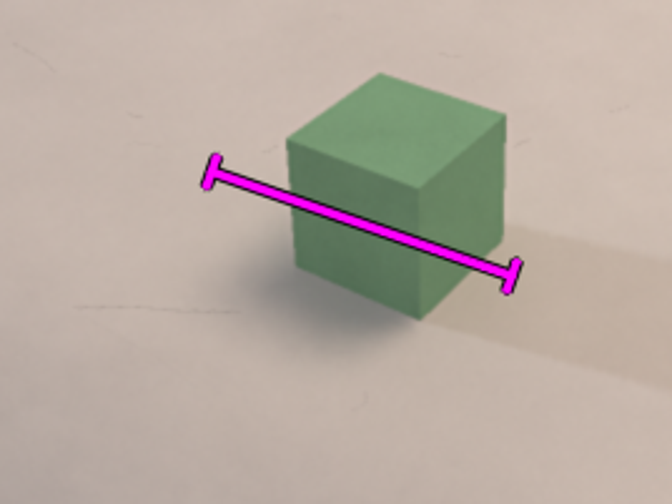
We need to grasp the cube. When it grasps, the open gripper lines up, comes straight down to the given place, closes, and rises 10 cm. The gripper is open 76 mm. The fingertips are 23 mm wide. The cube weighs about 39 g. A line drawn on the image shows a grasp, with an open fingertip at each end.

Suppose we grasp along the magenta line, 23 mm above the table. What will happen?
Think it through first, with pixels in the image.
Open fingertips: (211, 171) and (511, 276)
Way in: clear.
The fingers overlap it by 12 mm from their tips.
Width at the pads: 34 mm
Once gripped, the pads press on it head-on.
Weight: about 39 g
Center of mass: (399, 191), 15 mm horizontally from the middle of where it's gripped
The pads can hold that.
Answer: It's held firmly, and lifts cleanly.
